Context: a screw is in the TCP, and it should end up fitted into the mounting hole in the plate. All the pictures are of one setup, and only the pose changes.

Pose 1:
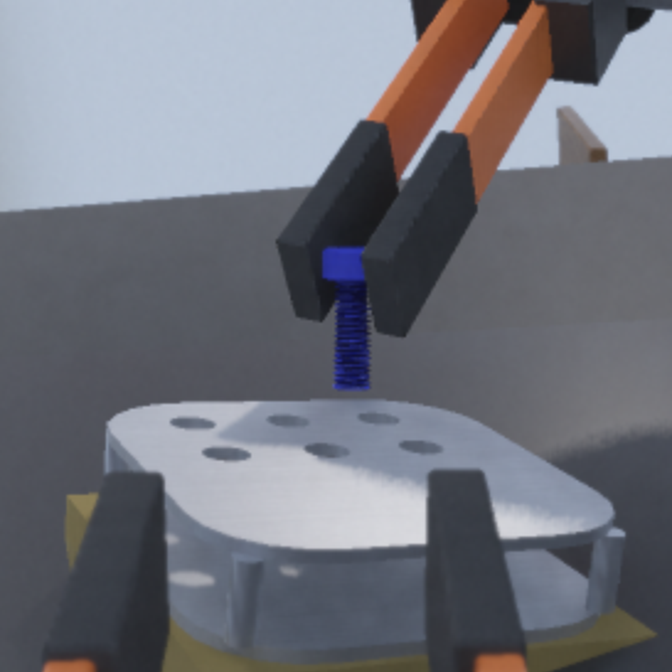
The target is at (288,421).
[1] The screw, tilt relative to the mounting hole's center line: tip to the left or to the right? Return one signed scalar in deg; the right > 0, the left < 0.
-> 5
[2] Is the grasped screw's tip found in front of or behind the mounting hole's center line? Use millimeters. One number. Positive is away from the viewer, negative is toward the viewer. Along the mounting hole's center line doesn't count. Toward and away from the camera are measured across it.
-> 25.3
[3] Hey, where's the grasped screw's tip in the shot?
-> (352,388)
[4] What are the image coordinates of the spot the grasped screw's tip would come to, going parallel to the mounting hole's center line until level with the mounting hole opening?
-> (351,394)

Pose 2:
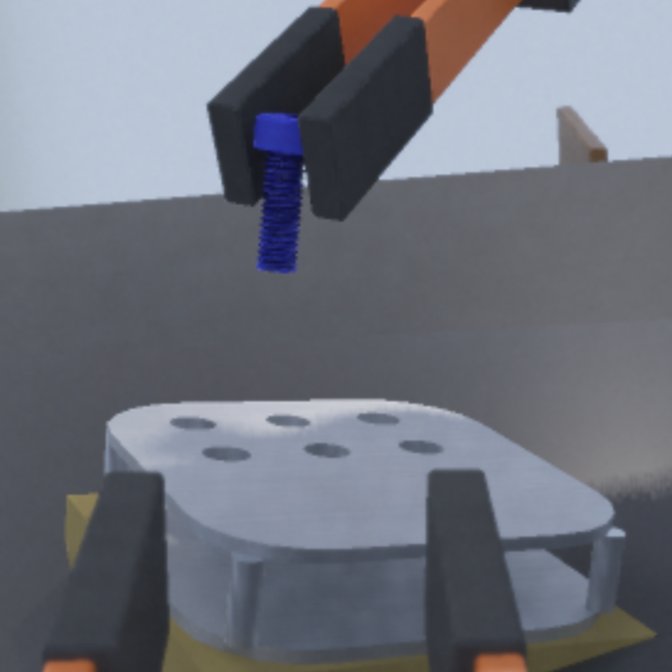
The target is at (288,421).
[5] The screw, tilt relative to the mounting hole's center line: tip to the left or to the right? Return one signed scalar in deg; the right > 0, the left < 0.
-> 0
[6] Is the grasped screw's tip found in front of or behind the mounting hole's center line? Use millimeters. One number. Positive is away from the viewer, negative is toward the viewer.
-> 6.6
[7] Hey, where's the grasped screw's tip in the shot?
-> (276,269)
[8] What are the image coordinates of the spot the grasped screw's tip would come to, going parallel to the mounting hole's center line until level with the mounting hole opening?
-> (263,409)

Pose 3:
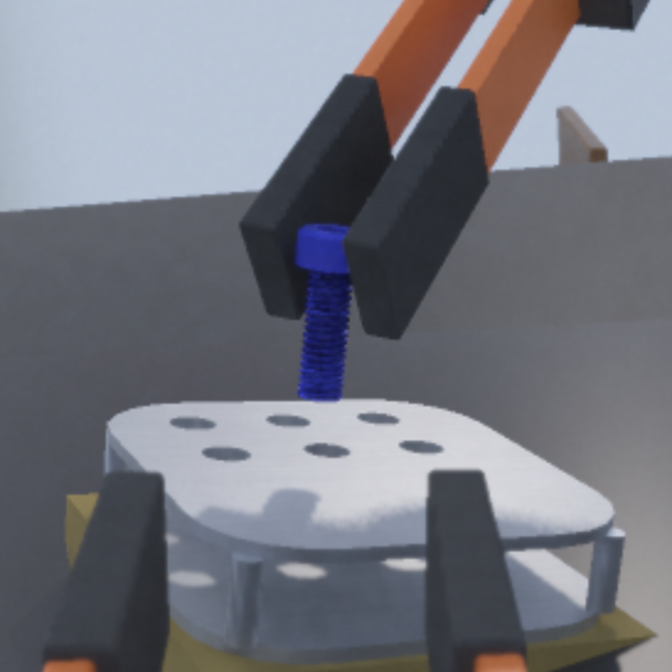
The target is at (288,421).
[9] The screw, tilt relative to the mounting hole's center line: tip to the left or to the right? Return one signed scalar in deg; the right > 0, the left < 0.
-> 0
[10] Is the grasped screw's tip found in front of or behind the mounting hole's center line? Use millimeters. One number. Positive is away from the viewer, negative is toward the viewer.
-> -28.2
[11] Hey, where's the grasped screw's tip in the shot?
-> (319,397)
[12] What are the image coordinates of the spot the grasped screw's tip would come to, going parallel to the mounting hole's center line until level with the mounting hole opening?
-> (312,466)

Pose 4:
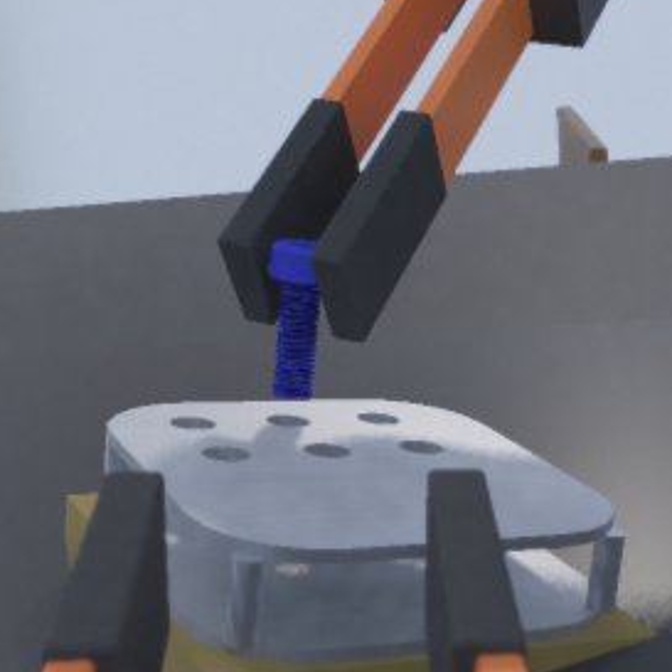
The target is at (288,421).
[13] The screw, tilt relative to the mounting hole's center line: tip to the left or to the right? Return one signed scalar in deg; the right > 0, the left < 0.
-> 0
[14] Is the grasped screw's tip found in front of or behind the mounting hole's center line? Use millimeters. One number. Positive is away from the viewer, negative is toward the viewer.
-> 0.0
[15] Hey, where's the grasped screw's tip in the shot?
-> (291,395)
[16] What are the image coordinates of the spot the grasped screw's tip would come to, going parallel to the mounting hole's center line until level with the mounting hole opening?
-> (289,421)

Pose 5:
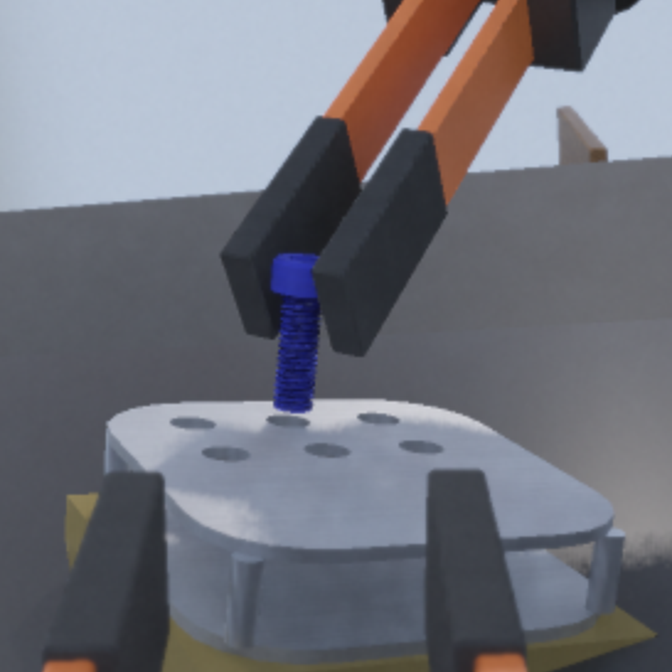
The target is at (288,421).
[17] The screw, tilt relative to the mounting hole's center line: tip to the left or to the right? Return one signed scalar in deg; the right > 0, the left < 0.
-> 0
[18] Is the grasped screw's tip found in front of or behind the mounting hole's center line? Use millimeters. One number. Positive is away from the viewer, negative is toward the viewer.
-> 1.4
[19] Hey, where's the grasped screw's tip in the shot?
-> (292,408)
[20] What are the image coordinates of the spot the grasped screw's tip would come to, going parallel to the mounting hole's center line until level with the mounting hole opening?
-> (291,419)

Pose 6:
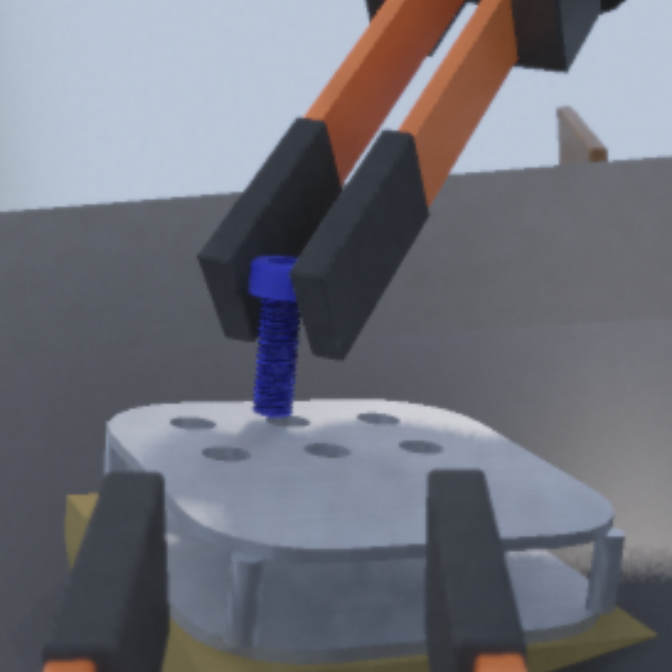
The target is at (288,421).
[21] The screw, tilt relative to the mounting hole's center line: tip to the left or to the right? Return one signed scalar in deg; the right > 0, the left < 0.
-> 0
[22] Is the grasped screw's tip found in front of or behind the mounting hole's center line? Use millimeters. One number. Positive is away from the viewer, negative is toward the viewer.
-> -1.4
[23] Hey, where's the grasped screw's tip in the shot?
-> (272,412)
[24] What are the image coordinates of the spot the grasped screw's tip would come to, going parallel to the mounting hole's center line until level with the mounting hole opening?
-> (271,421)

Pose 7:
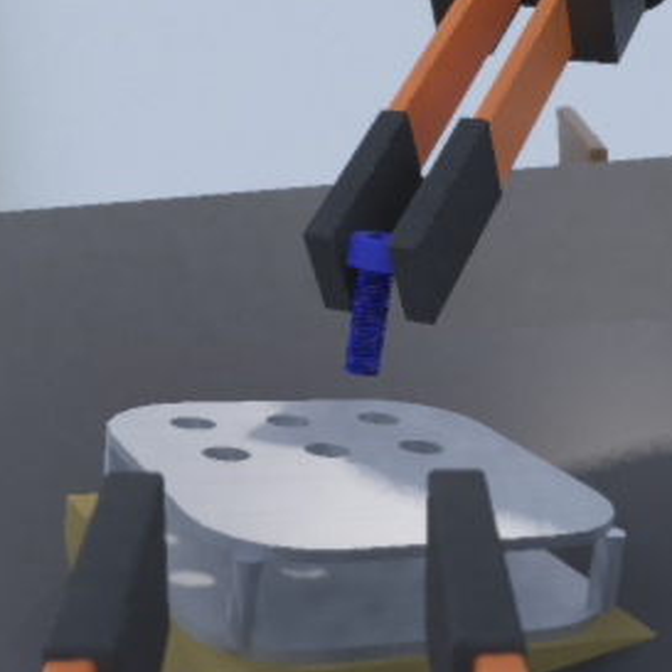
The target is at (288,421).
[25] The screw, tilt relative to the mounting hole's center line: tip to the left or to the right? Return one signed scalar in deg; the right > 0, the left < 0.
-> -2
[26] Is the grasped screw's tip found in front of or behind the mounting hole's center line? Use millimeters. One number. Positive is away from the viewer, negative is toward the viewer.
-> 31.8
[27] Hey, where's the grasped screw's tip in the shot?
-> (361,371)
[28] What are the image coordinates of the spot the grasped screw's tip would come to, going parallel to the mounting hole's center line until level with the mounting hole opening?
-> (359,387)

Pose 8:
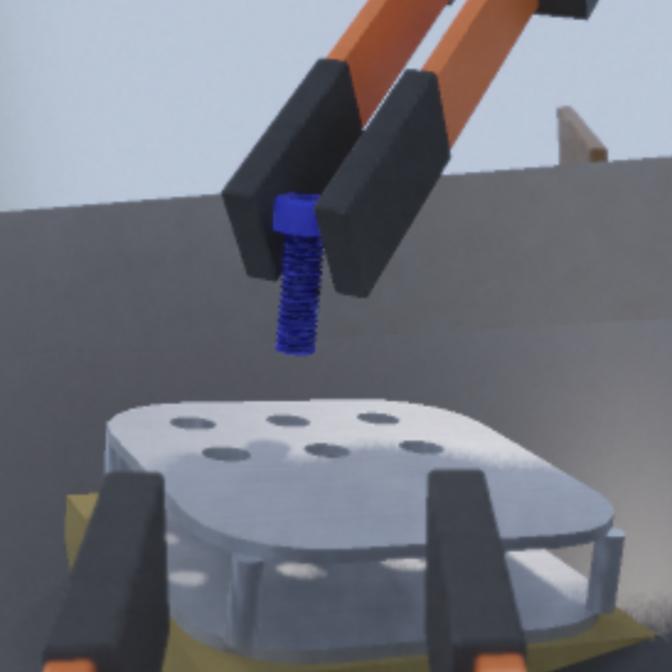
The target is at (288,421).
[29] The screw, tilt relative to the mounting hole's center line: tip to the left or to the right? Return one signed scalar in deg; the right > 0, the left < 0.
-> 0
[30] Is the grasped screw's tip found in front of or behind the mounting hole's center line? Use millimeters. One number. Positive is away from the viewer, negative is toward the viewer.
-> 0.0
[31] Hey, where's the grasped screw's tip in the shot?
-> (294,350)
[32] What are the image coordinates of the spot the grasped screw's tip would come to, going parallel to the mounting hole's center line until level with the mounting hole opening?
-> (288,421)
